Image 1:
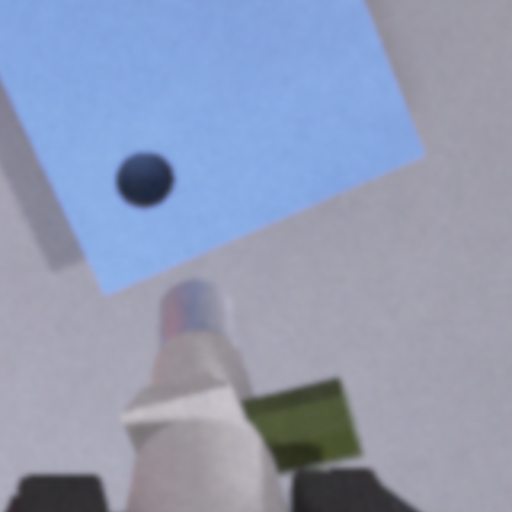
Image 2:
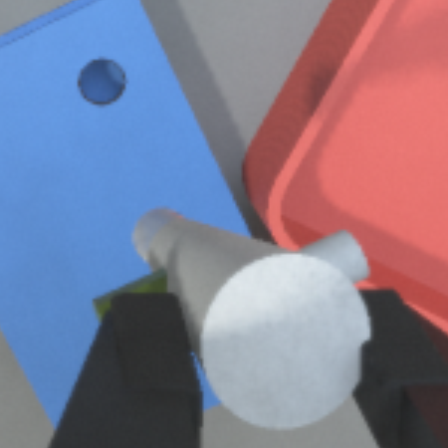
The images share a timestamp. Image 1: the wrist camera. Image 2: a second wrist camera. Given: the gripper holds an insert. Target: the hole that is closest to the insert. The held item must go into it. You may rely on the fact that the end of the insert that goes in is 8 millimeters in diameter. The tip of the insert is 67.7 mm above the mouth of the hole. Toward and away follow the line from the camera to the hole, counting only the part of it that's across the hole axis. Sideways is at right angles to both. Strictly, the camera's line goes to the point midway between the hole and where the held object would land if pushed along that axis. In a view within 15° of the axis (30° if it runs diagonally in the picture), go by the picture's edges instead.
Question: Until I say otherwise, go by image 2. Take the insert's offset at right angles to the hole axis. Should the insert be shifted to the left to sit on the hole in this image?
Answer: Yes
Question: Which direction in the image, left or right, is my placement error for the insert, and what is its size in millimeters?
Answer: Right, 3 mm
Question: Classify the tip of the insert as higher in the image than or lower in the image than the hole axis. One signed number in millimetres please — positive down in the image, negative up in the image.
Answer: 6
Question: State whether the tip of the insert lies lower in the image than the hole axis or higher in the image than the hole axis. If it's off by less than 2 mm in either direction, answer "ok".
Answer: lower
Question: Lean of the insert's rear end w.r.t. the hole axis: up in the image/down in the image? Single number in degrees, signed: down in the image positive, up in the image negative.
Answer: -9
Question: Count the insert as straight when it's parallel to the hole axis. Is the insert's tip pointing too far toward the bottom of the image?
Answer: Yes
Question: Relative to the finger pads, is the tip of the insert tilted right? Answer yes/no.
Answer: no
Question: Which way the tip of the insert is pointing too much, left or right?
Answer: It points too much to the left.
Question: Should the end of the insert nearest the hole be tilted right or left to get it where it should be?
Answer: right
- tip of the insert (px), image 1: (195, 305)
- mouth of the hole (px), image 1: (145, 180)
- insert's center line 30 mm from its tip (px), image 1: (204, 479)
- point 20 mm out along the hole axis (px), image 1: (161, 219)
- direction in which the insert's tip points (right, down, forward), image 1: [0.12, -0.43, 0.89]
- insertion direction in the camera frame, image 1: [0.01, -0.28, 0.96]
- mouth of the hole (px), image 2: (102, 82)
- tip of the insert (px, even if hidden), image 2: (158, 234)
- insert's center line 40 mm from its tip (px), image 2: (255, 315)
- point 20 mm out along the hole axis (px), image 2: (110, 107)
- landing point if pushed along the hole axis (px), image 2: (114, 111)
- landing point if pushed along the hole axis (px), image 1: (130, 144)
